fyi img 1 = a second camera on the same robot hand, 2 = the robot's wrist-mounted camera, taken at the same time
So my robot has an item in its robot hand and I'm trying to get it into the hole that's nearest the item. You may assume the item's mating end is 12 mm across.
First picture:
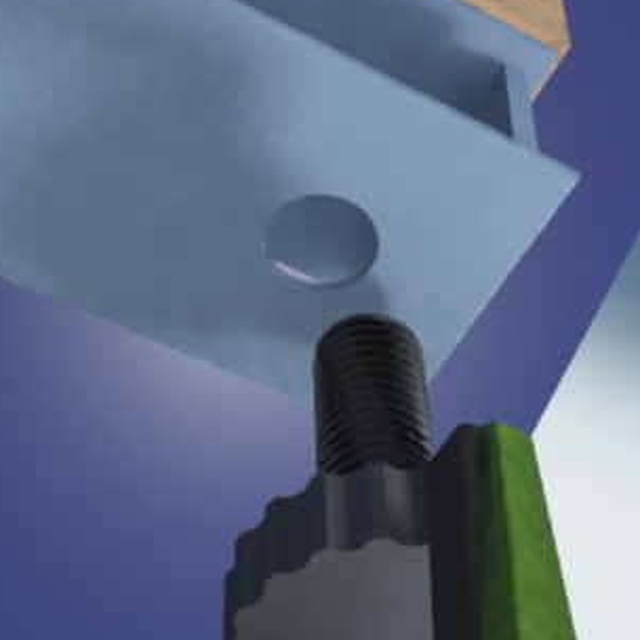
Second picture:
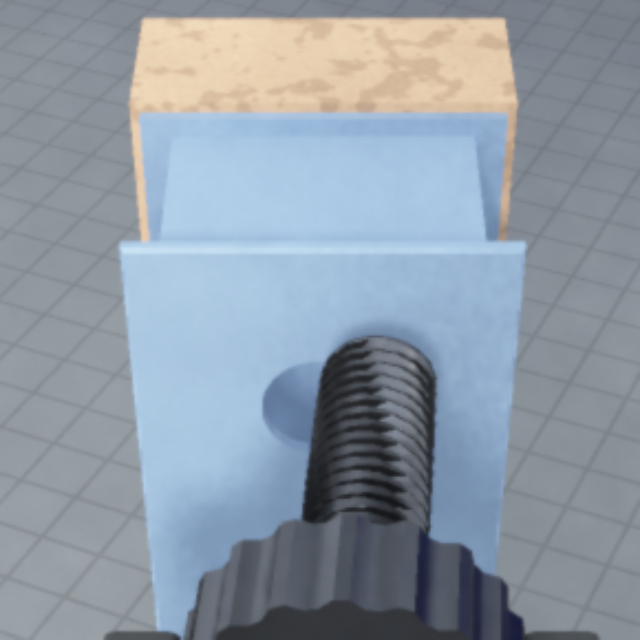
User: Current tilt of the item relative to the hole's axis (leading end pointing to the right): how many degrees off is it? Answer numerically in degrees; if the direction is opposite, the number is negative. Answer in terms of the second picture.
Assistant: 4
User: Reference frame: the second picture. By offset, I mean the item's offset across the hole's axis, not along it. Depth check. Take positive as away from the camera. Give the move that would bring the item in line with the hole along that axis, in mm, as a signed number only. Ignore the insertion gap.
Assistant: +9
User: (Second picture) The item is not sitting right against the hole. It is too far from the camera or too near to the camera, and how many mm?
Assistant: Too near to the camera, by 9 mm.
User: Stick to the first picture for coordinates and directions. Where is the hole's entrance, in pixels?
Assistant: [320, 244]
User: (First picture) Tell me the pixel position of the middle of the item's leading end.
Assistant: [368, 357]
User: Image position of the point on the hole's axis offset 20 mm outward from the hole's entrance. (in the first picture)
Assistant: [318, 362]
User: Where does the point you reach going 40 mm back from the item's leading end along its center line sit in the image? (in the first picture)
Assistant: [386, 615]
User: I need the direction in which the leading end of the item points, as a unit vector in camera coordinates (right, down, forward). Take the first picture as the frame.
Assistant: [-0.03, -0.67, 0.75]
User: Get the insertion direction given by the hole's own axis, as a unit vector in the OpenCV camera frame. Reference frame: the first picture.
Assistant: [0.00, -0.71, 0.70]
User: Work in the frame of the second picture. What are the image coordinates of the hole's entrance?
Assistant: [319, 408]
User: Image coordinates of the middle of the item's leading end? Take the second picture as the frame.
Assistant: [378, 381]
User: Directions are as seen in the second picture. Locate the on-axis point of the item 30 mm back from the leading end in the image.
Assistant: [359, 589]
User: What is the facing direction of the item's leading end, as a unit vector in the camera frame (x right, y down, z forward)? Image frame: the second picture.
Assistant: [0.07, -0.71, 0.70]
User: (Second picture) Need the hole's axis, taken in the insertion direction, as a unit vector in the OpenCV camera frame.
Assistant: [0.00, -0.71, 0.70]
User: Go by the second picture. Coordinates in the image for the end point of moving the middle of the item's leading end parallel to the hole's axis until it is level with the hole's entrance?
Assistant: [376, 339]
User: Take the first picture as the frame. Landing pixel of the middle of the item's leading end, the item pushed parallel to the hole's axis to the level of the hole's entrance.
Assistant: [367, 317]
